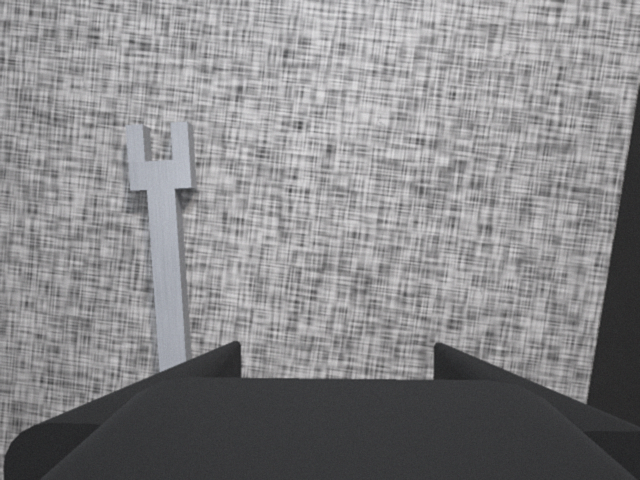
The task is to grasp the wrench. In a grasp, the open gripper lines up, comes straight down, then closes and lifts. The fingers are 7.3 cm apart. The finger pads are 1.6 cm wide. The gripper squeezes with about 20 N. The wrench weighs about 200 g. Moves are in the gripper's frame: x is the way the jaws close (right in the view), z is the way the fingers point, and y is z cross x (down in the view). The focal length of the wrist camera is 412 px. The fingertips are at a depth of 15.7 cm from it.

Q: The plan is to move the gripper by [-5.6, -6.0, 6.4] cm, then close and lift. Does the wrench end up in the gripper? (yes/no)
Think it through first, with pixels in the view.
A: Open fingertips: [162, 208] and [298, 207]
Their height above the table: 0.3 cm
Way in: a finger hits the wrench at [157, 196].
Answer: no

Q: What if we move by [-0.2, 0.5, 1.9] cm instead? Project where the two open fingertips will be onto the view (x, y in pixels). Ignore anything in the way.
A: [247, 356] and [418, 358]

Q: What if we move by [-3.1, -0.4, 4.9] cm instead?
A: [202, 319] and [347, 320]
